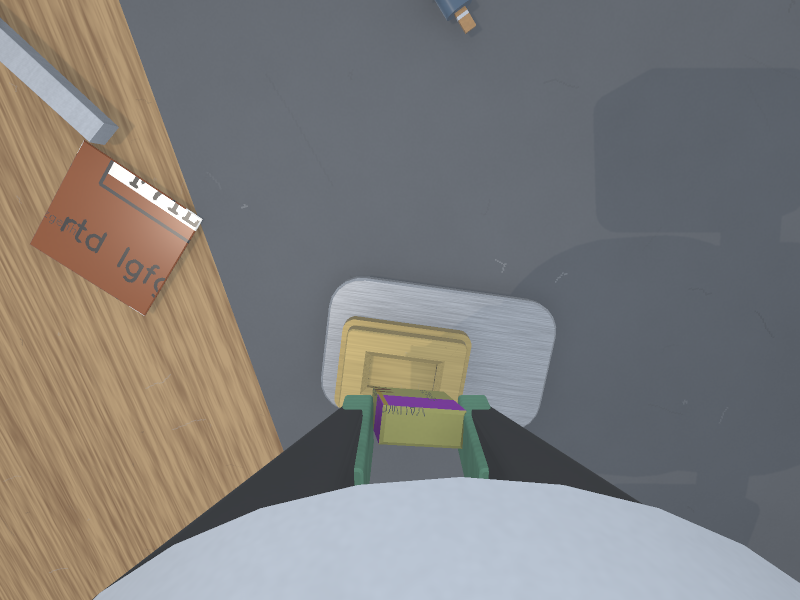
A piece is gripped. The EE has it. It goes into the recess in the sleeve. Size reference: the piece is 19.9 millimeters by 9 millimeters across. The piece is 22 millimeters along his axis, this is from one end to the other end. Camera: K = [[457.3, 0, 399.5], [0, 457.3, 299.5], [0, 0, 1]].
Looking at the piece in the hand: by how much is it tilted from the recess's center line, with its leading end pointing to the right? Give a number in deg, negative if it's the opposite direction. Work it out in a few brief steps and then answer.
Leading end at (406, 404)
20 mm back along its center line: (422, 425)
If it were straight, that would be at (407, 442)
The difference has a component of 14.8 px to the right
At about 4.27 px/mm, that's 14.8 / 4.27 = 3.5 mm
Its back end leans asin(3.5 / 20) = 10° that way, so its leading end points to the left
=> -10
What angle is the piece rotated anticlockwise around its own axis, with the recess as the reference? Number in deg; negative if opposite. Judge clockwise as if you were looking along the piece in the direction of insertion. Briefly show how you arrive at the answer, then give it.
Across its leading end, its midline runs from (374, 402) to (438, 406)
Matched to the recess, that would run from (374, 401) to (438, 407)
So it's rolled about 1° anticlockwise
=> 1
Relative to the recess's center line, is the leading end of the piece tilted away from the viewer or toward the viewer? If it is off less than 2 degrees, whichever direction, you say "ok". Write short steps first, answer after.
Leading end at (406, 404)
20 mm back along its center line: (422, 425)
If it were straight, that would be at (407, 442)
The difference has a component of 14.5 px toward the viewer
At about 3.89 px/mm, that's 14.5 / 3.89 = 3.7 mm
Its back end leans asin(3.7 / 20) = 11° that way, so its leading end points away from the viewer
=> away
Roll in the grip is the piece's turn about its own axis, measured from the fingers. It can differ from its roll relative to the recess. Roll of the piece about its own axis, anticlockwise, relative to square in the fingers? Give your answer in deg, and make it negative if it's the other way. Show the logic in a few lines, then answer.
Across its leading end, its midline runs from (374, 402) to (438, 406)
Square in the fingers, that would run from (373, 405) to (438, 403)
So it's rolled about 6° clockwise
=> -6
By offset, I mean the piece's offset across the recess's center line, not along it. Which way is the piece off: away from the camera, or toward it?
toward
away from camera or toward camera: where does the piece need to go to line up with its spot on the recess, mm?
away from camera, 2.5 mm
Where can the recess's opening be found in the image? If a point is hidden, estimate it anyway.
(402, 378)
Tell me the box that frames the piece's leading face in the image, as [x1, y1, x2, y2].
[372, 388, 439, 419]
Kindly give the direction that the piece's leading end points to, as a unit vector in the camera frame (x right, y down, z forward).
[-0.17, -0.03, 0.99]
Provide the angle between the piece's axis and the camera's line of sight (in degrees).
18
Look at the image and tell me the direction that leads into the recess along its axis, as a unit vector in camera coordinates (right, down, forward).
[0.00, -0.22, 0.98]
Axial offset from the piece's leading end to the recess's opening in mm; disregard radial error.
25.1 mm
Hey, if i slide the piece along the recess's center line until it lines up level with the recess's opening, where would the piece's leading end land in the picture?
(405, 370)
